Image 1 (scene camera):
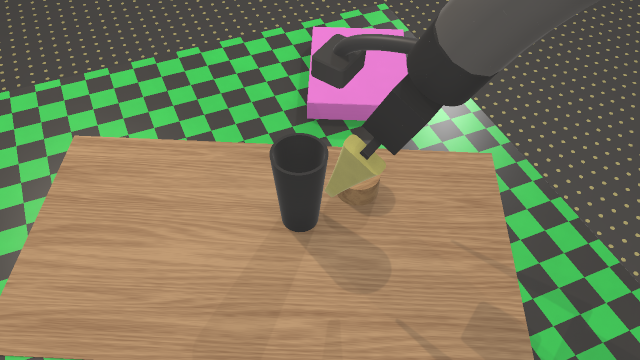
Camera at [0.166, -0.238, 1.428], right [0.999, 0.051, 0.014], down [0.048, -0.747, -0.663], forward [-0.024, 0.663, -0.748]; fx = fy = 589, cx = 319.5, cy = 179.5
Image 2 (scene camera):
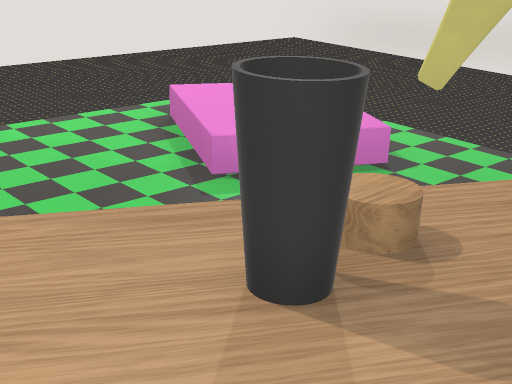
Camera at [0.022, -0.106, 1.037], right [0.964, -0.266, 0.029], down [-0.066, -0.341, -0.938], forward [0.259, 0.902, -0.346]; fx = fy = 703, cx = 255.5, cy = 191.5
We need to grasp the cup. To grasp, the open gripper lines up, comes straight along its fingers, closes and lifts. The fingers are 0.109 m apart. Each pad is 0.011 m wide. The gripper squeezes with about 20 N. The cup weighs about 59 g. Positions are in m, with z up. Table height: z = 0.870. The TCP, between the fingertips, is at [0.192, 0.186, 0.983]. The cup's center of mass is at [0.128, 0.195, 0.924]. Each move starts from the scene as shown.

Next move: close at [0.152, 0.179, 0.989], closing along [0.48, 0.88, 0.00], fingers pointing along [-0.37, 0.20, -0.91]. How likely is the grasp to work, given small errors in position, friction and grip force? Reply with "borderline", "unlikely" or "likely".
unlikely

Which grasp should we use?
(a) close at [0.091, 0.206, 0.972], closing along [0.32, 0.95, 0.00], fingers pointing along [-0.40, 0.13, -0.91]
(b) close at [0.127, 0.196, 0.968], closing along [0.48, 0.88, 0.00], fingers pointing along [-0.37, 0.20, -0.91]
(b)

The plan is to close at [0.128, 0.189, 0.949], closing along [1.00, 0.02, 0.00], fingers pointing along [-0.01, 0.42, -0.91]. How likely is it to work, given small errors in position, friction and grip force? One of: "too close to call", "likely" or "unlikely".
likely

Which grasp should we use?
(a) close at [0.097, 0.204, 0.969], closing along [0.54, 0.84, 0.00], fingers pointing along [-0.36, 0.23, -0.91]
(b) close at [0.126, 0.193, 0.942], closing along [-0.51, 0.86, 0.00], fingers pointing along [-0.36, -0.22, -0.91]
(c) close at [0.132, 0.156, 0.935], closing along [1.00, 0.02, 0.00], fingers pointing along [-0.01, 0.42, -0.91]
(b)

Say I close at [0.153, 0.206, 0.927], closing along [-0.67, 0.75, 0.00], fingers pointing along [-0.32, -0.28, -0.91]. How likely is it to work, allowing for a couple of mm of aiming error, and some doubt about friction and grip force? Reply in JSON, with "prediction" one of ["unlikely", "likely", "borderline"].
{"prediction": "unlikely"}

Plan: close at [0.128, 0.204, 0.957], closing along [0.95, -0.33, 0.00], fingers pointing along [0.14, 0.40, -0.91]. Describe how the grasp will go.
It's held firmly, and lifts cleanly.
